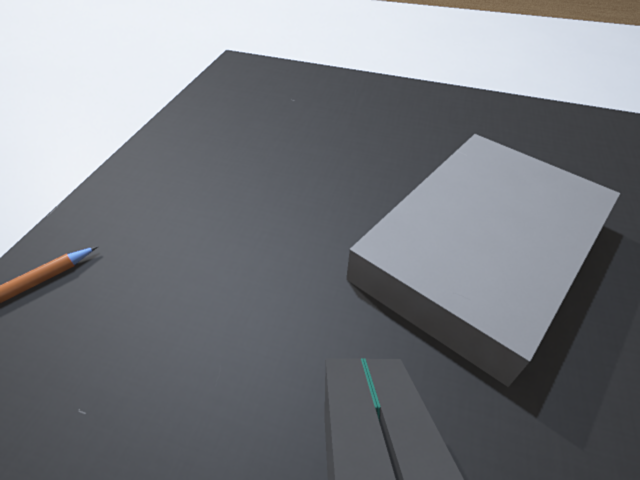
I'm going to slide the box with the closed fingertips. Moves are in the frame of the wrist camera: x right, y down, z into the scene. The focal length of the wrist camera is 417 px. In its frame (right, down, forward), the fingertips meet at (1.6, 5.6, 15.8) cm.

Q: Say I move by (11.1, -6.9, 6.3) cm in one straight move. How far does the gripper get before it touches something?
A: About 3.3 cm

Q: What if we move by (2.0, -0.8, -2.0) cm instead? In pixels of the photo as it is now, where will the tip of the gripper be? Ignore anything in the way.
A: (427, 386)
